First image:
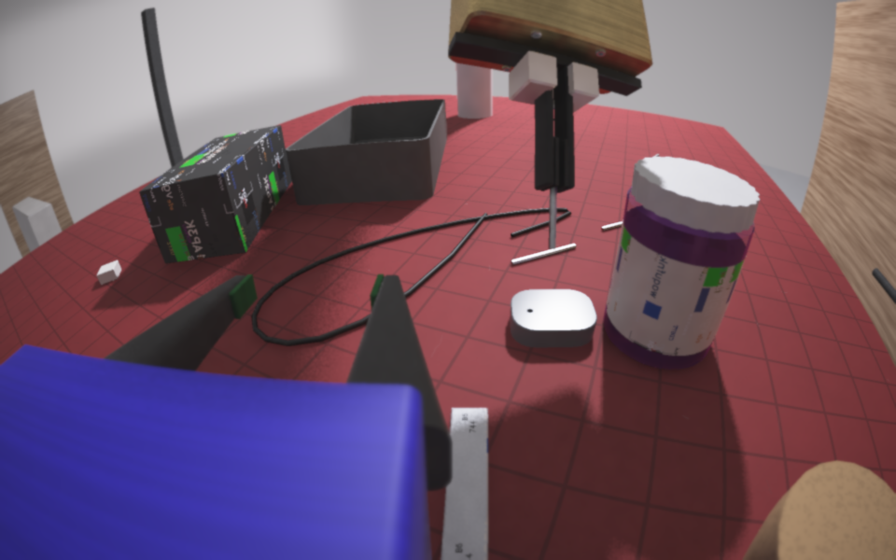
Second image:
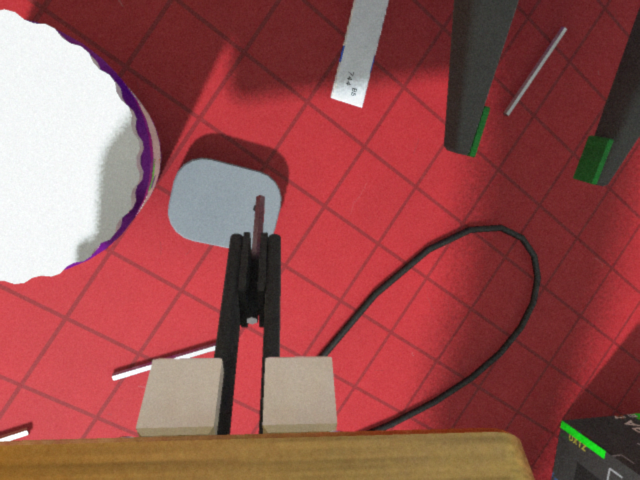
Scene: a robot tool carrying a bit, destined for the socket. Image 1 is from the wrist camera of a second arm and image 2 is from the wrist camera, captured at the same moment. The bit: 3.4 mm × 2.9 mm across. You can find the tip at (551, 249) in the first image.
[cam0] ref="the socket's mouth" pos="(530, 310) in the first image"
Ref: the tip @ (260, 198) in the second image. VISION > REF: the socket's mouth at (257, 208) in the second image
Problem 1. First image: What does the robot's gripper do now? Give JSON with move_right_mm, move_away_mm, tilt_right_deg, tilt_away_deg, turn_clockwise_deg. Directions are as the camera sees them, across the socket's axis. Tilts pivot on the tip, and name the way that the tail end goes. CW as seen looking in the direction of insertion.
{"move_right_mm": -7.6, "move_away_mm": 5.3, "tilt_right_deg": 3, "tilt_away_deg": -33, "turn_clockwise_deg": 17}
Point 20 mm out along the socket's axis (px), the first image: (533, 278)
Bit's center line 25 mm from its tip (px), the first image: (553, 194)
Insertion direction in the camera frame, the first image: [0.04, 0.83, 0.55]
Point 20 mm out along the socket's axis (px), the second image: (265, 214)
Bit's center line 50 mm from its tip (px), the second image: (252, 312)
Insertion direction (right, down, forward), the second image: [-0.29, -0.18, 0.94]
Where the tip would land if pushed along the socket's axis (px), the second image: (245, 189)
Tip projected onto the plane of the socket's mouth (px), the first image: (544, 318)

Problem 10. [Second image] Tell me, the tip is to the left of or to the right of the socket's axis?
Left

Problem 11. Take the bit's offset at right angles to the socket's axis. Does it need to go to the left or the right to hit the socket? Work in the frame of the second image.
right
